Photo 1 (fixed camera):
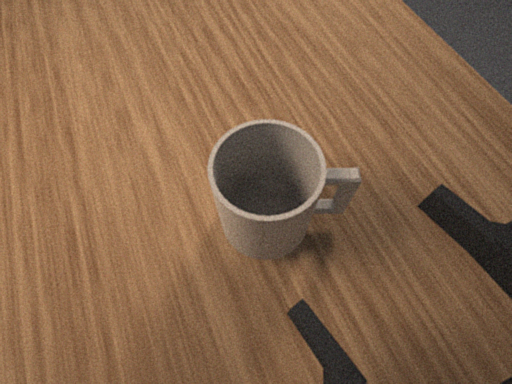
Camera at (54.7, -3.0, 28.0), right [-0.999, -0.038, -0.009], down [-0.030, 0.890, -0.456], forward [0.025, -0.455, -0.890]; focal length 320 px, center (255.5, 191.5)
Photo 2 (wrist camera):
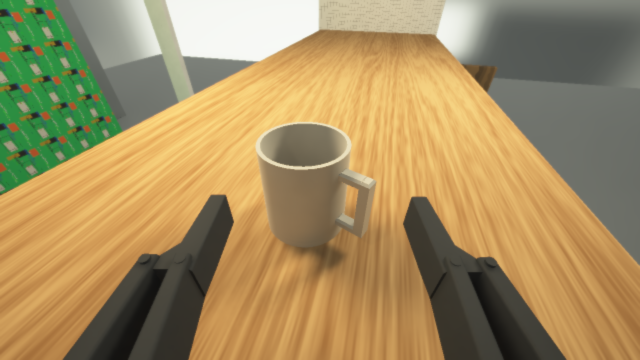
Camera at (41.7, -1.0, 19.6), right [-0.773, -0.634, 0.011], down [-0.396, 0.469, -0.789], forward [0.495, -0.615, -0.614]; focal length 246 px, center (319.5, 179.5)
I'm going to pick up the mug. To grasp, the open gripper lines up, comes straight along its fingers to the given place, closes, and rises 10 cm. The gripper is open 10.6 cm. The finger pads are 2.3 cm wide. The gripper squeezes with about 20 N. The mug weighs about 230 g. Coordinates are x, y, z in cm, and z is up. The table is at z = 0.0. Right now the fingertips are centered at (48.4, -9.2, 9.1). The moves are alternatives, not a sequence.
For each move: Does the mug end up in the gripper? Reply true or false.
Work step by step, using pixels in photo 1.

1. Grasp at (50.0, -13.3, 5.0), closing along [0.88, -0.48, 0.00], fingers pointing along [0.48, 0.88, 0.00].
Open fingertips: (265, 180) and (389, 243)
Their height above the table: 5.0 cm
Way in: a finger hits the mug at (283, 149).
Answer: false

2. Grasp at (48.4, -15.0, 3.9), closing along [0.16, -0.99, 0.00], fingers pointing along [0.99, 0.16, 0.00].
Open fingertips: (326, 145) and (356, 259)
Their height above the table: 3.9 cm
Way in: clear.
The fingers overlap it by 0.7 cm from their tips.
Width at the pads: 1.2 cm
Once gripped, the pads press on it head-on.
Weight: about 230 g
Center of mass: (272, 199)
The pads can hold that.
Answer: true

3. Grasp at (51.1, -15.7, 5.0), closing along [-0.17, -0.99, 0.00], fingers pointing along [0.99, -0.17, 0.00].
Open fingertips: (299, 244) and (316, 132)
Their height above the table: 5.0 cm
Way in: clear.
The fingers overlap it by 3.5 cm from their tips.
Width at the pads: 1.2 cm
Once gripped, the pads press on it head-on.
Weight: about 230 g
Center of mass: (272, 199)
The pads can hold that.
Answer: true

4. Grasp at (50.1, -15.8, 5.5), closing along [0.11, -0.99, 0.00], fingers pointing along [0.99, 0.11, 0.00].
Open fingertips: (311, 126) and (334, 242)
Their height above the table: 5.5 cm
Way in: clear.
The fingers overlap it by 2.3 cm from their tips.
Width at the pads: 1.2 cm
Once gripped, the pads press on it head-on.
Weight: about 230 g
Center of mass: (272, 199)
The pads can hold that.
Answer: true

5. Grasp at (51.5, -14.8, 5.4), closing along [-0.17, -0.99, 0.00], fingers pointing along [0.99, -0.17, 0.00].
Open fingertips: (293, 254) and (312, 137)
Their height above the table: 5.4 cm
Way in: clear.
The fingers overlap it by 3.8 cm from their tips.
Width at the pads: 4.6 cm
Once gripped, the pads press on it head-on.
Weight: about 230 g
Center of mass: (272, 199)
The pads can hold that.
Answer: true

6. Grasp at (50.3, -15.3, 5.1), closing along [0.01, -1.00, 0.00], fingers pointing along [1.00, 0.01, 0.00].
Open fingertips: (323, 251) and (315, 134)
Their height above the table: 5.1 cm
Way in: clear.
The fingers overlap it by 2.5 cm from their tips.
Width at the pads: 1.2 cm
Once gripped, the pads press on it head-on.
Weight: about 230 g
Center of mass: (272, 199)
The pads can hold that.
Answer: true
